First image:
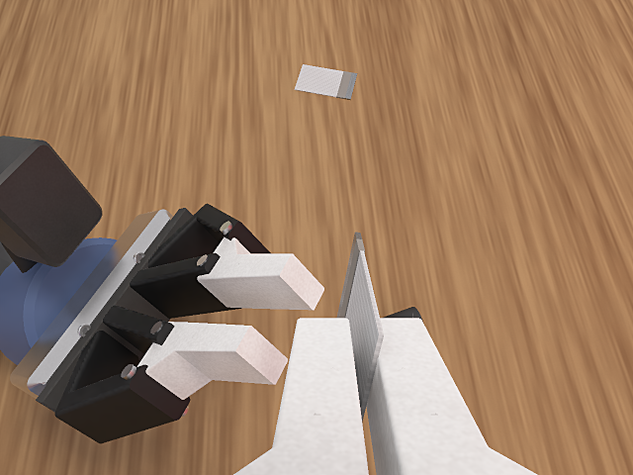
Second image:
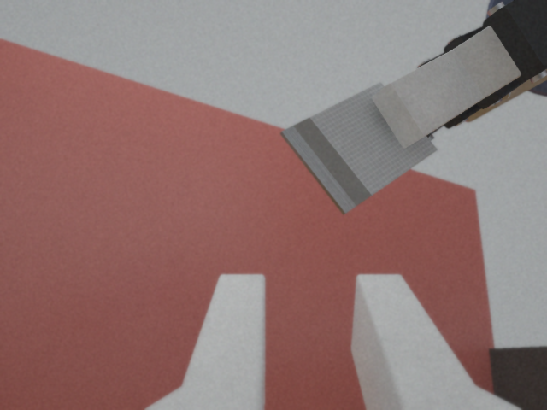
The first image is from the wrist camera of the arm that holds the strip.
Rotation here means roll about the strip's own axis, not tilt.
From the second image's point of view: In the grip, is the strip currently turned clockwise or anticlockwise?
Anticlockwise

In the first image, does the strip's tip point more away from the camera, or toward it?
Away
